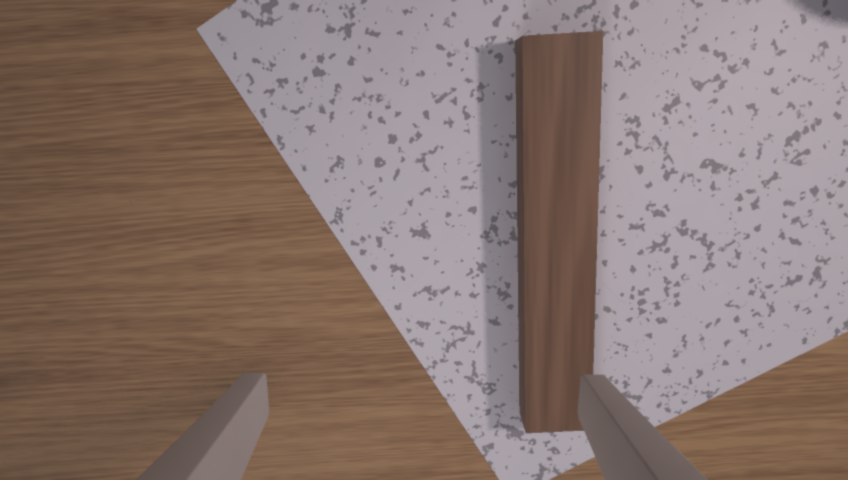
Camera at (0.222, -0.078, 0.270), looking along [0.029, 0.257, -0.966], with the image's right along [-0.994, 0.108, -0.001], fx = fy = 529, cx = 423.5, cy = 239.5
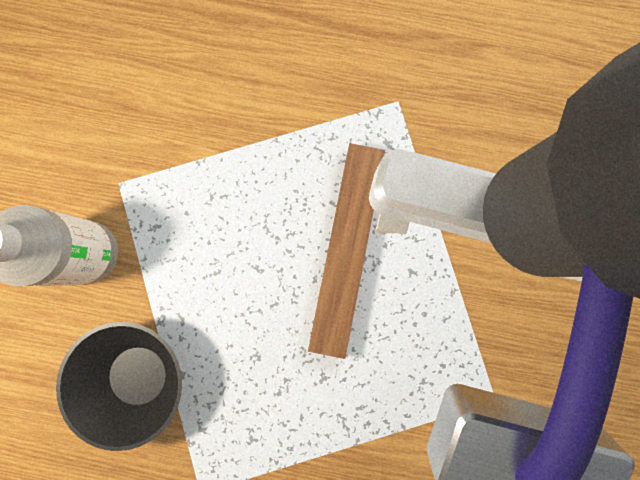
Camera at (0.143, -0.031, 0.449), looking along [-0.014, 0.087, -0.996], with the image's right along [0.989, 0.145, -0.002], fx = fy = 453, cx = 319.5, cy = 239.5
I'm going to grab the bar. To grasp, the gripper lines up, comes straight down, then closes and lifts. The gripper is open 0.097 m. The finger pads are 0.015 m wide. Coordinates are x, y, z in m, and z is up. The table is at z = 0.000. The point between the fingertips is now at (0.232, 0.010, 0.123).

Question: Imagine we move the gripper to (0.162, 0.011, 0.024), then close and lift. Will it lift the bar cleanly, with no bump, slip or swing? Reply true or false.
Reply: false

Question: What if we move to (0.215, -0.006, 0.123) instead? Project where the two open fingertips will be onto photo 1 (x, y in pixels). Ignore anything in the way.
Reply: (314, 339) and (635, 340)

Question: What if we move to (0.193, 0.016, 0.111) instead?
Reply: (397, 376) and (688, 377)
